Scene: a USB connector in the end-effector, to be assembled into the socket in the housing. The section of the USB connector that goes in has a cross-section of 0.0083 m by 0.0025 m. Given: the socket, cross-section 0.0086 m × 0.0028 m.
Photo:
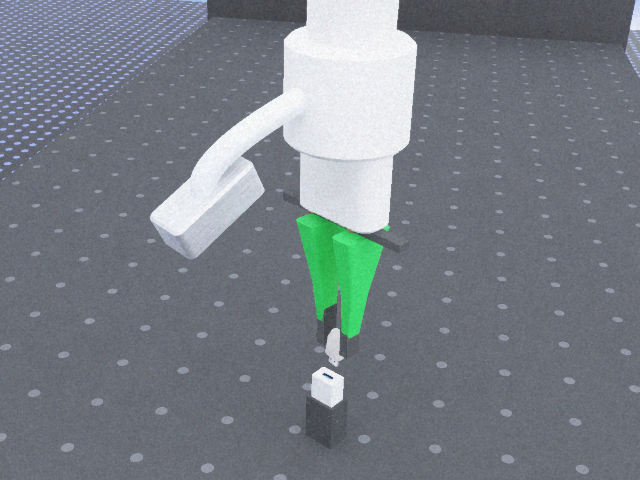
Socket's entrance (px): [327, 376]
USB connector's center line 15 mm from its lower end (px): [336, 346]
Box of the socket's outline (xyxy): [322, 373, 333, 379]
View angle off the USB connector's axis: 50°
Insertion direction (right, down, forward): [-0.03, 0.88, 0.47]
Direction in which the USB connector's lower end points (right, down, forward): [-0.11, 0.84, 0.53]
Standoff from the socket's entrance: 5.7 mm
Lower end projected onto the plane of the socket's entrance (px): [332, 370]
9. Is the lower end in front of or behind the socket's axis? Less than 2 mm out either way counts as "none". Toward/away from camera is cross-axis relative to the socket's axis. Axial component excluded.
Behind
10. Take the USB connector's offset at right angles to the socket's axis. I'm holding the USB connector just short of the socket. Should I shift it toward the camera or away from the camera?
I should shift it toward the camera.
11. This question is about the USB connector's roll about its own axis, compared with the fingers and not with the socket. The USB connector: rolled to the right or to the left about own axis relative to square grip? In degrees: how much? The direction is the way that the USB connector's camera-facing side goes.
Hard to tell from this view: probably between 3° left and 28° right. I'd look again from closer, or from another side.
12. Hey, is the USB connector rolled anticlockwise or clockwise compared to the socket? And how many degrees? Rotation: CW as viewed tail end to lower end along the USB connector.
Hard to tell from this view: probably between 13° clockwise and 18° anticlockwise. A closer look or another angle would help.
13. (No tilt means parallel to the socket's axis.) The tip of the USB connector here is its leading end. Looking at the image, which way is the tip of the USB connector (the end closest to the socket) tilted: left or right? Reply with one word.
left
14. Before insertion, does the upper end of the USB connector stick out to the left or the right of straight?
right
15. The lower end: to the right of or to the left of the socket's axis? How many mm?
3.3 mm right
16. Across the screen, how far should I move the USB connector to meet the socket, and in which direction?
3.3 mm to the left
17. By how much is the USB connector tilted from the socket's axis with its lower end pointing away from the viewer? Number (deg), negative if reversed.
4
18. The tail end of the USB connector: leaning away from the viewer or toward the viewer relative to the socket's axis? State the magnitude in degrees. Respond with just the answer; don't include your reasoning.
4° toward
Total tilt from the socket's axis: 7°
